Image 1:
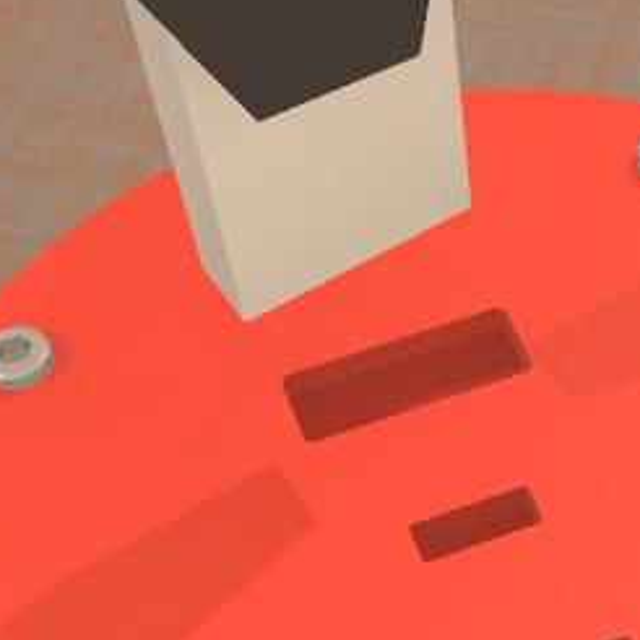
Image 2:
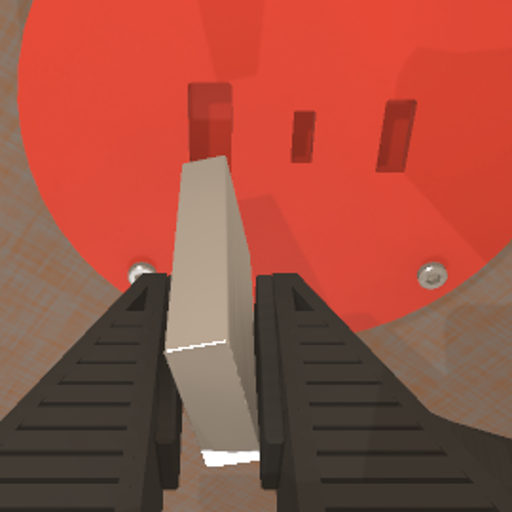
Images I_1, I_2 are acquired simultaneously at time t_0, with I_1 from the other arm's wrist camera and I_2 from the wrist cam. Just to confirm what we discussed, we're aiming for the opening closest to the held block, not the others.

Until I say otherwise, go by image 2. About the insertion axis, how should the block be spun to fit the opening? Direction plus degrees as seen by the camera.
CW 13°
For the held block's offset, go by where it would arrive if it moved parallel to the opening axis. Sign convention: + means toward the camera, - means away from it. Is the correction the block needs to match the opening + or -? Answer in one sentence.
The correction is +.
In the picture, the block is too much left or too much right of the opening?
Too much right
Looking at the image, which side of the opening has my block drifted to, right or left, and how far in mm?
Right, 1.7 mm
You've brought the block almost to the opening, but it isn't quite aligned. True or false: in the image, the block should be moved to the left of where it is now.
True
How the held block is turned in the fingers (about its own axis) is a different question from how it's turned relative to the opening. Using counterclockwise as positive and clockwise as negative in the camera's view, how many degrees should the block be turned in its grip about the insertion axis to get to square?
-13°
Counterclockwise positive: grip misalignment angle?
+13°
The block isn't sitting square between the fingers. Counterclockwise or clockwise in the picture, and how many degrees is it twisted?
Counterclockwise, 13°
